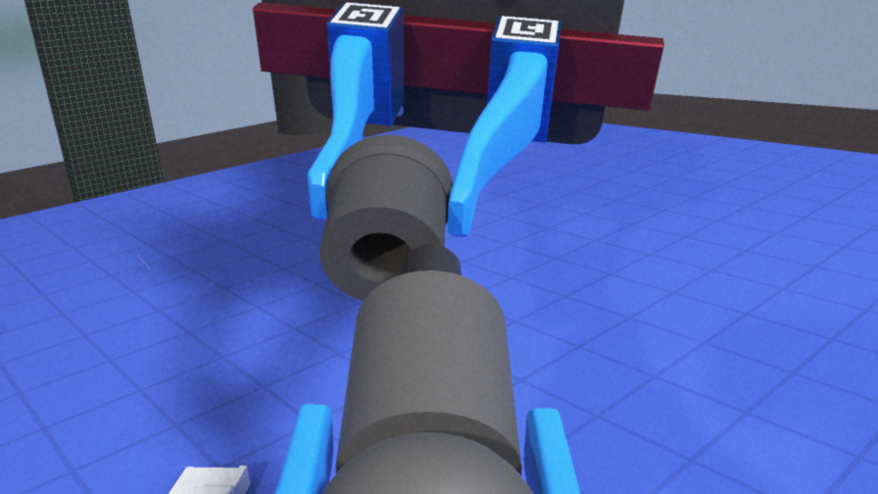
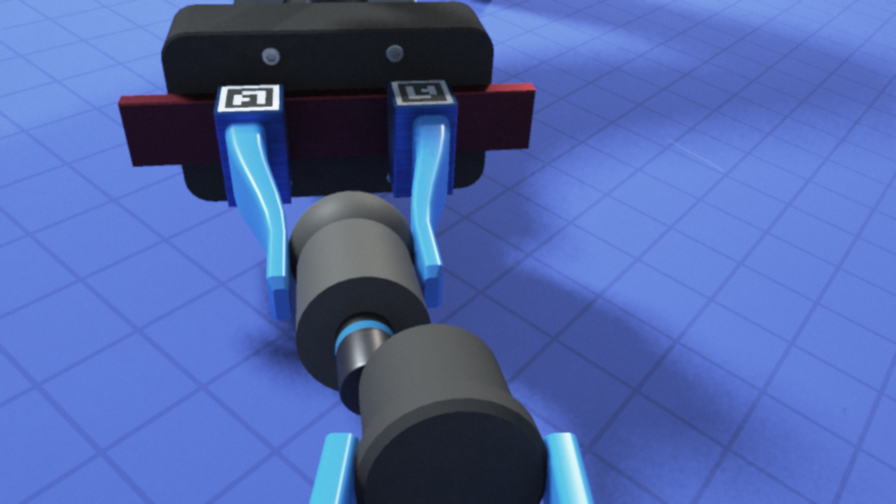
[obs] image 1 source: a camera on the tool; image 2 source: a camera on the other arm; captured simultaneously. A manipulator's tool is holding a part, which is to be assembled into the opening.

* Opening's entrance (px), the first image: x=381, y=258
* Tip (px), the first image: x=431, y=267
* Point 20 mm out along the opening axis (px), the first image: x=371, y=336
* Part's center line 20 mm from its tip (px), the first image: x=430, y=344
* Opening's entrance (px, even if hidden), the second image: x=430, y=387
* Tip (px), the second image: x=372, y=390
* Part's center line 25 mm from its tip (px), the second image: x=361, y=315
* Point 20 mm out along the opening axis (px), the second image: x=416, y=328
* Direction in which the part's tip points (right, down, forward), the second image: [0.18, 0.40, -0.90]
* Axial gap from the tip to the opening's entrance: 0.1 cm
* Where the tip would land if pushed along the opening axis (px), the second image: x=373, y=395
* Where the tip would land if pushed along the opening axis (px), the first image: x=431, y=262
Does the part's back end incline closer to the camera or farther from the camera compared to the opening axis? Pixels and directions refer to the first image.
Closer
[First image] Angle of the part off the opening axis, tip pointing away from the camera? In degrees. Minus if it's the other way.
2.0
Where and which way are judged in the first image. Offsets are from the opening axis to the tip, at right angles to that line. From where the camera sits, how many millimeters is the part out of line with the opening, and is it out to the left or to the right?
9 mm, to the right
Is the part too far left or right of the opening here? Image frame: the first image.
right
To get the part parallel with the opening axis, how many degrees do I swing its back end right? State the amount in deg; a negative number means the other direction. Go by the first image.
-1.2
